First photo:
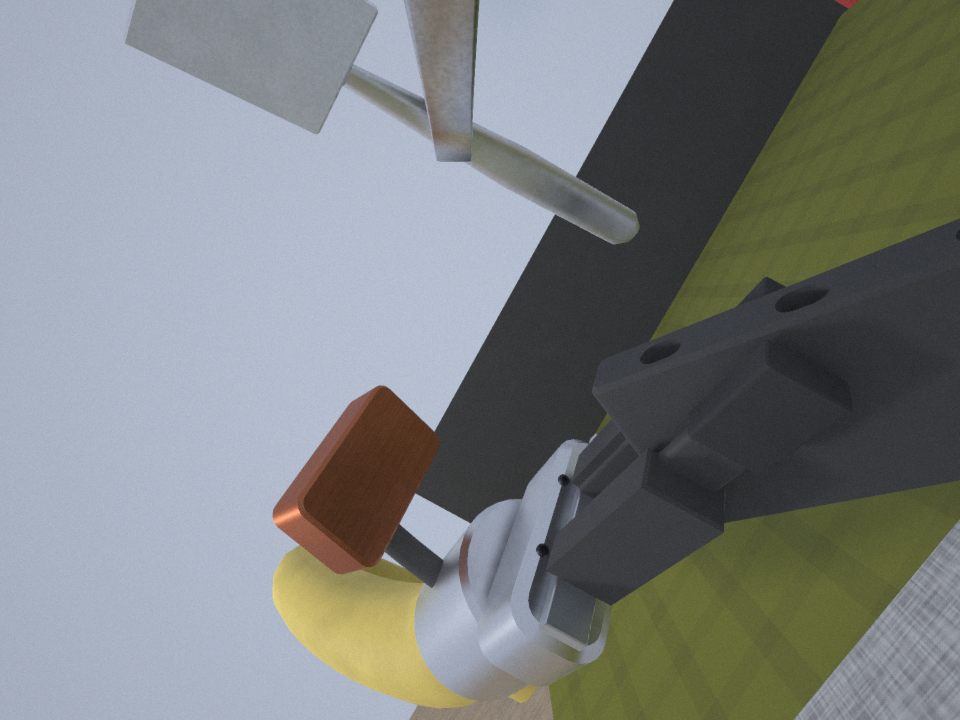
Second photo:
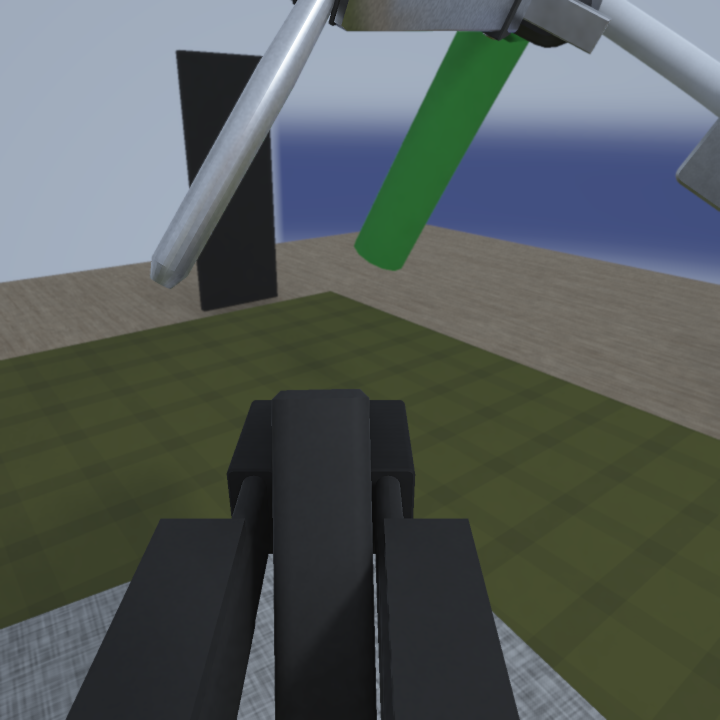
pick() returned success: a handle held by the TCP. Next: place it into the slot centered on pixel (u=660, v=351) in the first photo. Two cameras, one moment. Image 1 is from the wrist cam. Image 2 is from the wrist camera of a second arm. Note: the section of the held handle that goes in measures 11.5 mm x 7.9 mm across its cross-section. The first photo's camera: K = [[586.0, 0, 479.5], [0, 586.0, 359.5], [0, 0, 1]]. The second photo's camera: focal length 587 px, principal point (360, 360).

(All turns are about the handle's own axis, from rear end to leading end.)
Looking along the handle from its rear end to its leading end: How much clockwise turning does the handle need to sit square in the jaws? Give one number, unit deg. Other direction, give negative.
24
